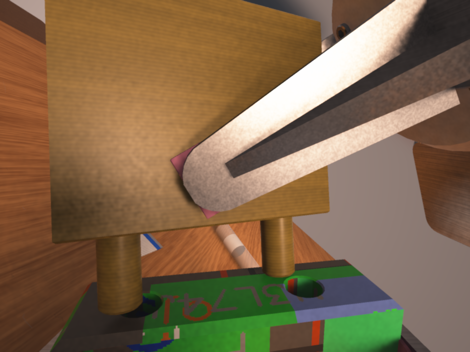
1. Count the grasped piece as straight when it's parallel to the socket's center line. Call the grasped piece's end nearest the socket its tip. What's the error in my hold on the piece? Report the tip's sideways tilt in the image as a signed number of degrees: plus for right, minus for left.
2°
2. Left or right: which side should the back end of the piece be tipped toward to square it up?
Right
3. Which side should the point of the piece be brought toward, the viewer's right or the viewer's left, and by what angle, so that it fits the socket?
The viewer's left, 2°
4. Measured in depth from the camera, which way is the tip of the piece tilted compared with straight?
Toward the camera
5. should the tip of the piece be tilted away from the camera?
yes
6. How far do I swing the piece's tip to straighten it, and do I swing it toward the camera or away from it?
12°, away from the camera
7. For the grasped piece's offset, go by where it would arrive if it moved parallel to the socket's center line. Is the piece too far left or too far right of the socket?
left
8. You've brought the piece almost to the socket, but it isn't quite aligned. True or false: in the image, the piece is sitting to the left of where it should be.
True
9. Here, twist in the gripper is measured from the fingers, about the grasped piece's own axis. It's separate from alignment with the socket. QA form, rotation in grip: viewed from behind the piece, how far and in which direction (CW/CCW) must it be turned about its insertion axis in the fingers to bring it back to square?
16° CW
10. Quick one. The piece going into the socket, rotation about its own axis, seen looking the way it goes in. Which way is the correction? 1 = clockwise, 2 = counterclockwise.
1
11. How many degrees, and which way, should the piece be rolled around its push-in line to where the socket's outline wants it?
16° clockwise.
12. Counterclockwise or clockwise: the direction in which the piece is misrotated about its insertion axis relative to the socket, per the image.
counterclockwise
